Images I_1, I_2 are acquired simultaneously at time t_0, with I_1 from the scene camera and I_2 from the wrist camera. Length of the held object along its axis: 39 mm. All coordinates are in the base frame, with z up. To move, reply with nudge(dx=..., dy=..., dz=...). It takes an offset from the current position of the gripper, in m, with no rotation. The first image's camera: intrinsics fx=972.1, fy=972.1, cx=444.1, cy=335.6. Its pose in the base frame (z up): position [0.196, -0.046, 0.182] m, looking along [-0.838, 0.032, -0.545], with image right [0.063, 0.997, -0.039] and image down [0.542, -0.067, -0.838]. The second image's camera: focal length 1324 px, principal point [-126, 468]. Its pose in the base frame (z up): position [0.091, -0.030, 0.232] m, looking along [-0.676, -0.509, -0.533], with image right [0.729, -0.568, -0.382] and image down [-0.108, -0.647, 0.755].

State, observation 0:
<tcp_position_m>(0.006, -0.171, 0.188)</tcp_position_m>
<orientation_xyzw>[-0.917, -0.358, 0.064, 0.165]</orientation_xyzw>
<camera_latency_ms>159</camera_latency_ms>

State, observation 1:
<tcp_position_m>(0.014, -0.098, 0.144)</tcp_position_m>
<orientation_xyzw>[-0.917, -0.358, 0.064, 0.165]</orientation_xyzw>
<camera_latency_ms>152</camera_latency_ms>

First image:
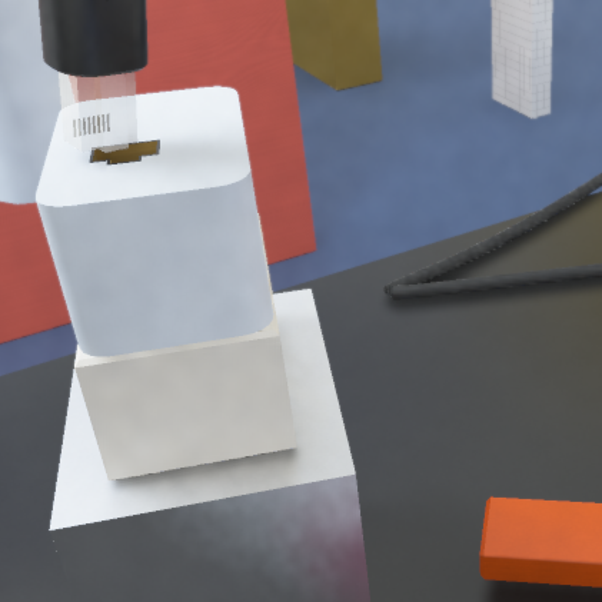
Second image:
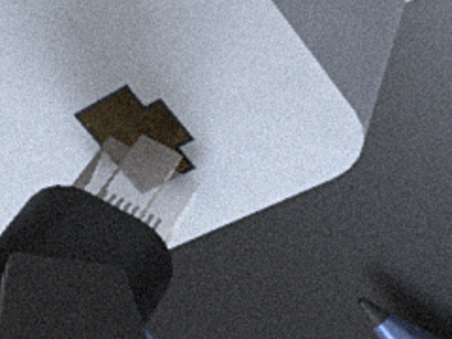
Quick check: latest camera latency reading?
152 ms
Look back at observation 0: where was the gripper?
(0.006, -0.171, 0.188)
